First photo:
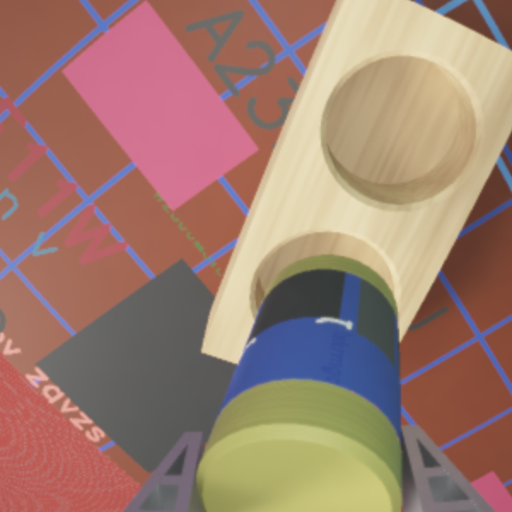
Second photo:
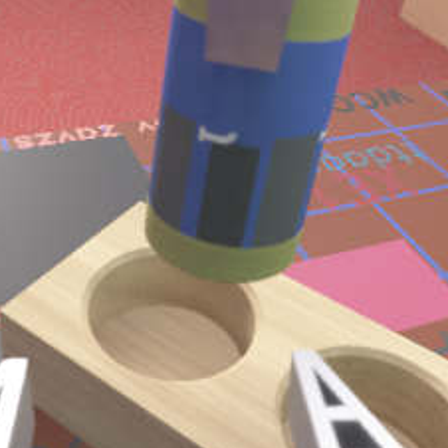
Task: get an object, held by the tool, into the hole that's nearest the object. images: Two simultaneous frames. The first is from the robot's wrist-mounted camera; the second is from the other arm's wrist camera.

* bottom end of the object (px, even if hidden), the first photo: (330, 314)
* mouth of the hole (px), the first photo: (325, 299)
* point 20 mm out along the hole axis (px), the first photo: (328, 327)
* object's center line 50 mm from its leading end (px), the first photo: (312, 415)
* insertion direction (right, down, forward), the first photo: [-0.03, -0.42, 0.91]
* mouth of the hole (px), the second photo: (172, 307)
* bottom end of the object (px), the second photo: (219, 241)
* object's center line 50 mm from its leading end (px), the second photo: (250, 71)
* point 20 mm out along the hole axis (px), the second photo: (179, 258)
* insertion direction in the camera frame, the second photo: [-0.09, 0.82, 0.56]
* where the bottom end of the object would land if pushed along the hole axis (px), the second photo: (206, 314)
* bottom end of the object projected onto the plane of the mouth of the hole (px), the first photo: (325, 273)
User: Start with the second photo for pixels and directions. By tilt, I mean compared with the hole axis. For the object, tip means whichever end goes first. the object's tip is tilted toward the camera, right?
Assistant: yes
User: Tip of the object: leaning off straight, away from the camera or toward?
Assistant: Toward
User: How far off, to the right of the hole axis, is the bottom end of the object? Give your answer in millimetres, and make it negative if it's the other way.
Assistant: +10.3
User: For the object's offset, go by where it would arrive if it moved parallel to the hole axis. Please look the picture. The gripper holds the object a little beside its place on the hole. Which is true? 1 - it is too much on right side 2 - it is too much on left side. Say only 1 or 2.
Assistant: 1
